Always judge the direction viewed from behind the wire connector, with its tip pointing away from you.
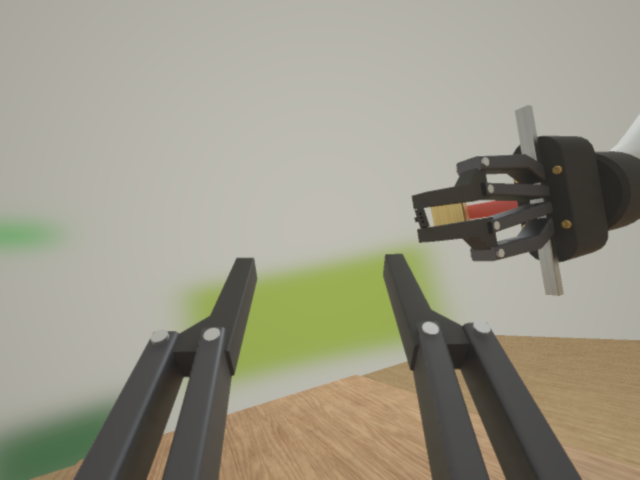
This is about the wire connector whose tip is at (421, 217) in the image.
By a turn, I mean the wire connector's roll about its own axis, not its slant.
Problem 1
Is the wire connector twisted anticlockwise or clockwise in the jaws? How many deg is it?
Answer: 8.8 degrees clockwise
